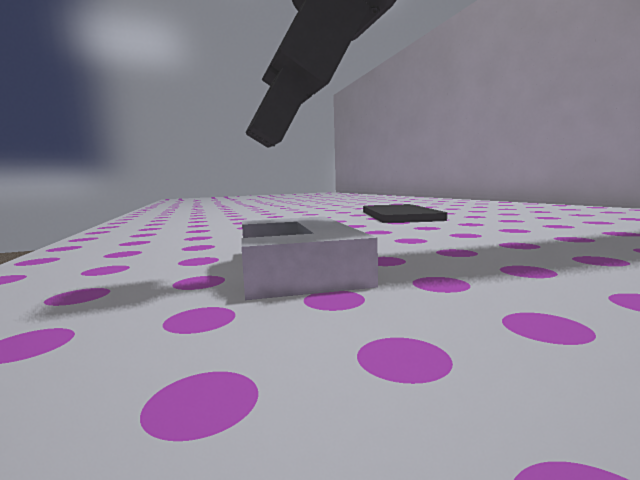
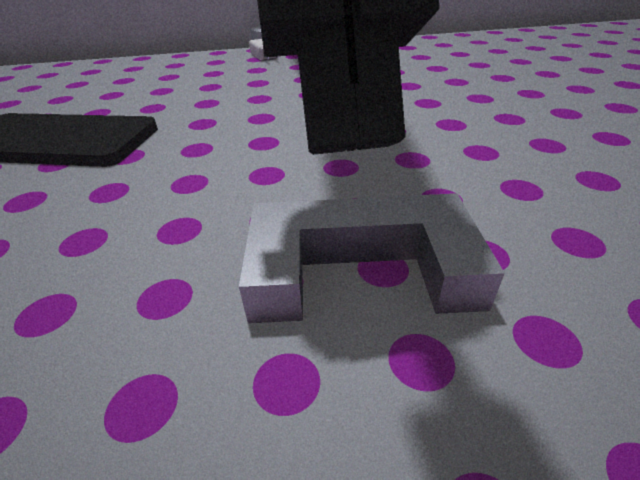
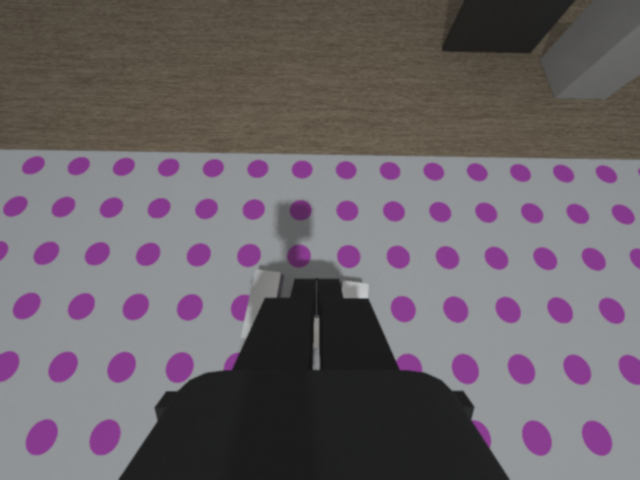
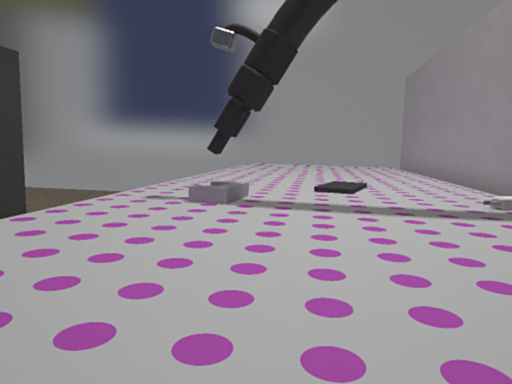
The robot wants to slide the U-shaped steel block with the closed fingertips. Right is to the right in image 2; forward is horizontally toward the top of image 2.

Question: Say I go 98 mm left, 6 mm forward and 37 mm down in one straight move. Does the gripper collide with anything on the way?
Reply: No.
